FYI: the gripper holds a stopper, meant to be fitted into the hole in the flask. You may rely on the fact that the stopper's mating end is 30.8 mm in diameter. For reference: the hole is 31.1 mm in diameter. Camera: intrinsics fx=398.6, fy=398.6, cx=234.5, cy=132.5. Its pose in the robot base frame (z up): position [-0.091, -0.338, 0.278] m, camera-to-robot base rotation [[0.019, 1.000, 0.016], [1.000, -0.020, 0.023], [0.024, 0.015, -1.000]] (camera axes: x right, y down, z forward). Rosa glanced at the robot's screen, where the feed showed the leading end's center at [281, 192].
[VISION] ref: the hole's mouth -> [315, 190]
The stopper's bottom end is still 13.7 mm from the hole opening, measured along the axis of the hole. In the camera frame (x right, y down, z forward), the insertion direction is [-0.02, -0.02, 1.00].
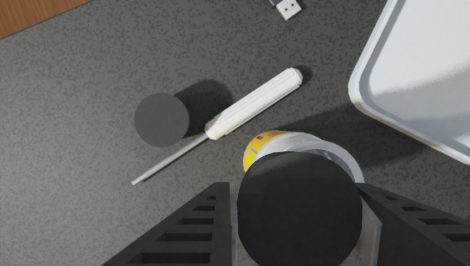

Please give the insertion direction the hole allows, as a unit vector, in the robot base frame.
[0.00, 0.00, -1.00]

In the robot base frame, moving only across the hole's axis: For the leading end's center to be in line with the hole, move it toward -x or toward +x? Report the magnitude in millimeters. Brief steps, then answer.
Move to the right ≈ 14.6 mm, along [0.02, 1.00, 0.00]
Move toward the bottom of the picture ≈ 1.4 mm, along [1.00, -0.02, 0.00]
x: 14.6 × 0.02 + 1.4 × 1.0 = 1.7 mm
Final answer: 1.7 mm +x

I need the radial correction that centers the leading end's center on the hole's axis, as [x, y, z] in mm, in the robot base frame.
[1.7, 14.6, 0.0]

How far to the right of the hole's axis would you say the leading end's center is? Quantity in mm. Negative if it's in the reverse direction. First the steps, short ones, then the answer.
Leading end at [281, 192], hole at [315, 190]
Gap along the axis ≈ 13.7 mm
Pushed straight in, it lands at [276, 186]
Its miss has a component of 38.9 px to the left
Scale that way ≈ 2.66 px/mm
Offset = 38.9 / 2.66 = 14.6 mm
Final answer: -14.6

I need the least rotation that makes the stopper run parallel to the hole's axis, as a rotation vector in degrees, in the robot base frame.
[0, 0, 0]

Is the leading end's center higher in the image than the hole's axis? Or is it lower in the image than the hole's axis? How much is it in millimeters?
1.4 mm higher

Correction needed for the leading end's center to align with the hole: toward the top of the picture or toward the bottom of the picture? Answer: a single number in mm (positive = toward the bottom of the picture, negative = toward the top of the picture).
1.4
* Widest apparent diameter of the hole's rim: 83 px
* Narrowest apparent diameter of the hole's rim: 82 px
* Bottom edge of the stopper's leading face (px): [281, 233]
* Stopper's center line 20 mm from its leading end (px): [290, 204]
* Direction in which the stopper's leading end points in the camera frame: [-0.02, -0.02, 1.00]
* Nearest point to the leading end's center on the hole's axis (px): [324, 196]
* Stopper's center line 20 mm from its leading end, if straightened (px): [290, 204]
